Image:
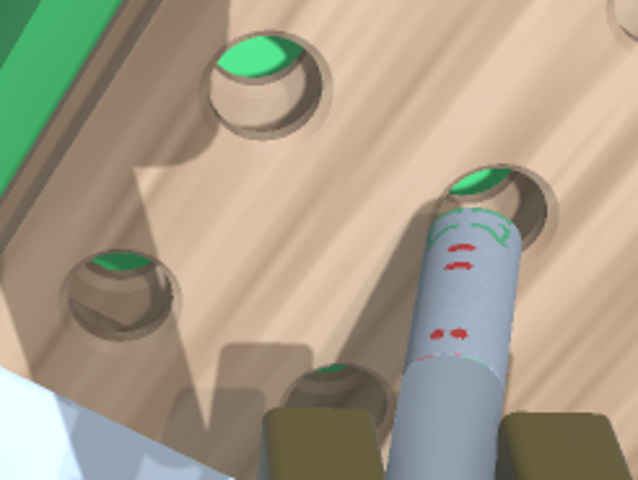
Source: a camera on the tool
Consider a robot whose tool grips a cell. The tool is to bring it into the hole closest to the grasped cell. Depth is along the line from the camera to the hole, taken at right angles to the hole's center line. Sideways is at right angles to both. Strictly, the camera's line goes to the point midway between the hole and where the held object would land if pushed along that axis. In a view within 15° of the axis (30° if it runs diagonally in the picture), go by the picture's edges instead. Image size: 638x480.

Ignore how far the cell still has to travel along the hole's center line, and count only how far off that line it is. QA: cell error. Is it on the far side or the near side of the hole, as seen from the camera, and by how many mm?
Near side, 5.1 mm
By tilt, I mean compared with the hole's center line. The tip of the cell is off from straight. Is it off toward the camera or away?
toward
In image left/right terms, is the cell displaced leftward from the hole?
Yes
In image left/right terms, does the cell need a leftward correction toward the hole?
No
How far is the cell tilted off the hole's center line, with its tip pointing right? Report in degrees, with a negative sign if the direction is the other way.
18
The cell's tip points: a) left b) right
b
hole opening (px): (493, 221)
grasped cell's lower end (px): (474, 240)
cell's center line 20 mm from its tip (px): (454, 371)
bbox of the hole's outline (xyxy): [439, 173, 549, 268]
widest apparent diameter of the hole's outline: 112 px
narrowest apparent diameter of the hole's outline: 93 px
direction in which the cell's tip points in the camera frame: [0.23, -0.75, 0.62]
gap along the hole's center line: 10.6 mm
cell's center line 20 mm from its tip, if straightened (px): (506, 338)
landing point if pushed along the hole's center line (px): (459, 194)
